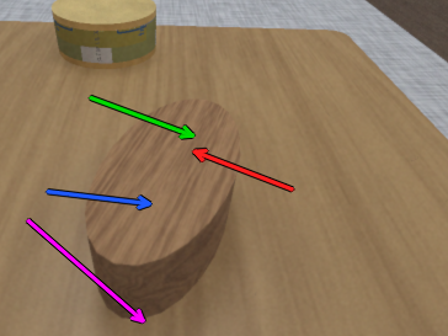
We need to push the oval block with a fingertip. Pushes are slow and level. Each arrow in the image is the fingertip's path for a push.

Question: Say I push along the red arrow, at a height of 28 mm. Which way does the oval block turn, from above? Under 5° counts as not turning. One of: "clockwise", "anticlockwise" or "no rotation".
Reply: anticlockwise

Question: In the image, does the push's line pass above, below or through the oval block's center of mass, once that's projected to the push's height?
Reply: Above it

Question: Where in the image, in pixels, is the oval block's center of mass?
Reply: (170, 192)

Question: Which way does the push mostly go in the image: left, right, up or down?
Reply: left

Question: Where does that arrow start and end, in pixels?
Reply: From (291, 189) to (195, 151)
